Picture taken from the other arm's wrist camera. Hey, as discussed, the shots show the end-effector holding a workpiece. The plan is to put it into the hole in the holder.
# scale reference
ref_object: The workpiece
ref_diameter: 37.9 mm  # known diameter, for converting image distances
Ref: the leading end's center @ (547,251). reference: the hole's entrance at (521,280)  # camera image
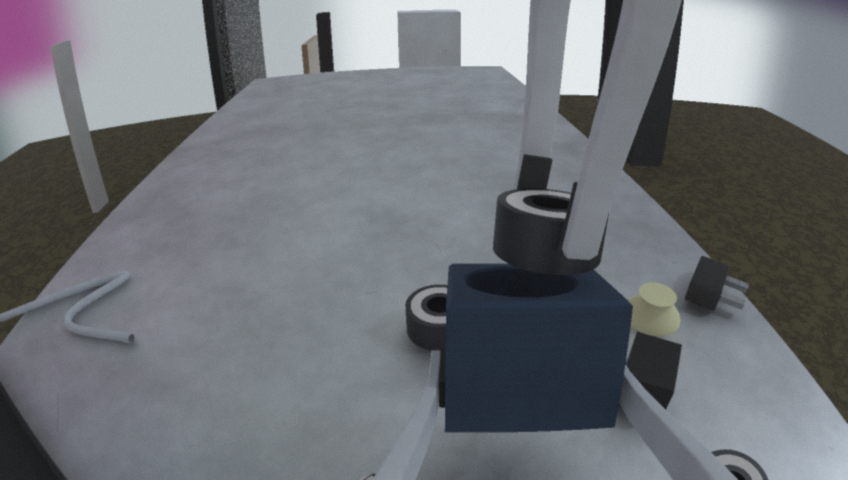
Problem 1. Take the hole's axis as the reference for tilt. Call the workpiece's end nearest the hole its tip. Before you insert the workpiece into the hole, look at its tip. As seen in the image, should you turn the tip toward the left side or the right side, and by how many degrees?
The right side, 5 degrees
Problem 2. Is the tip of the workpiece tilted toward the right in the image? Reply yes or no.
no
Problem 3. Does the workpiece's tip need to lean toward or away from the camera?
It needs to lean toward the camera.
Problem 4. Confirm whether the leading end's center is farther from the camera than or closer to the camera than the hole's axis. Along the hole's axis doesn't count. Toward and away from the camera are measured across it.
Farther
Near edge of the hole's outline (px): (518,296)
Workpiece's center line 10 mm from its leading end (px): (550,224)
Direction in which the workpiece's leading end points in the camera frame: [-0.03, 0.93, 0.36]
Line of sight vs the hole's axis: 75 deg
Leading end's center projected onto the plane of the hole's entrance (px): (545,279)
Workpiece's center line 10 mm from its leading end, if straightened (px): (548,222)
